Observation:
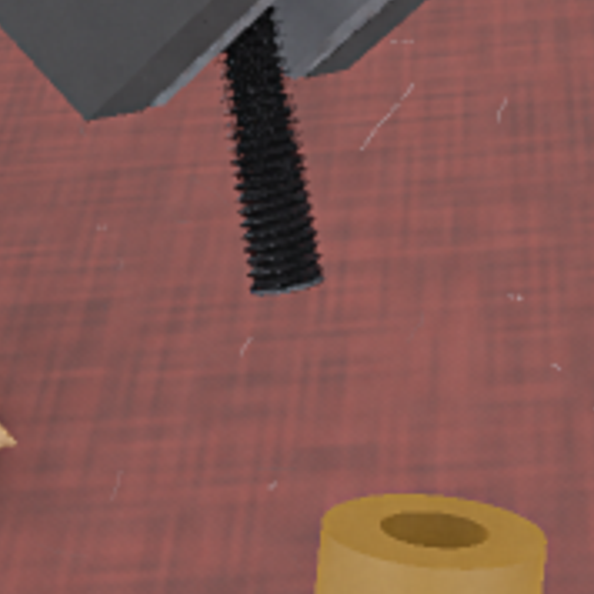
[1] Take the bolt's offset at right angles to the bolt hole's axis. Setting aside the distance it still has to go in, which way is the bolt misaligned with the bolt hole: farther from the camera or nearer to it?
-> Farther

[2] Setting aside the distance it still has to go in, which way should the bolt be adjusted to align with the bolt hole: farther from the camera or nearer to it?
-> Nearer

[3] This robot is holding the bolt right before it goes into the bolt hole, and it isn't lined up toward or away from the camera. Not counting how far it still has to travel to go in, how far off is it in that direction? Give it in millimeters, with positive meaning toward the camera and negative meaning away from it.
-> -3 mm

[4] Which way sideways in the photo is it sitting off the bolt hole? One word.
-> left

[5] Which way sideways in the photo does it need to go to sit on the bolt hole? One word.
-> right

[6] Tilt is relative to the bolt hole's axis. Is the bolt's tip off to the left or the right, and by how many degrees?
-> The right, 15°

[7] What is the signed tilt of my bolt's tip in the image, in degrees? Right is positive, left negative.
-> 15°
